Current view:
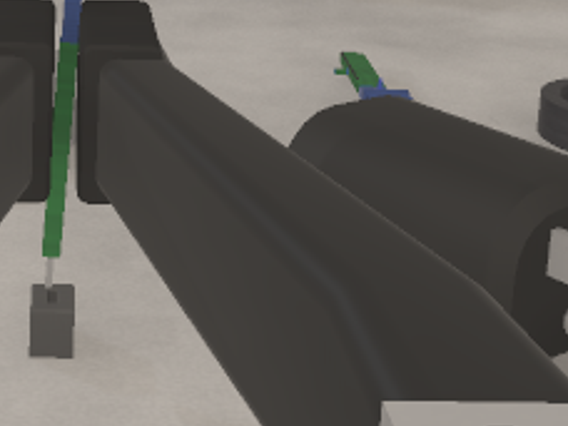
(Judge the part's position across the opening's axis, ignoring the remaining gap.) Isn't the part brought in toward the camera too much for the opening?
Yes

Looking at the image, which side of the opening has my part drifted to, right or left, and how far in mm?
Left, 0.6 mm

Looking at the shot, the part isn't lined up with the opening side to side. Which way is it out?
Left

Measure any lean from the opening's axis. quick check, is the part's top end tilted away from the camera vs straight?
yes

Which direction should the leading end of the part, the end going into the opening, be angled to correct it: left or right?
right

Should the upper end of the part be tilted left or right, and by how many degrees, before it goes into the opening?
Left, 3 degrees

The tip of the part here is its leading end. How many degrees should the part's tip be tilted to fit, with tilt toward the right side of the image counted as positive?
3°
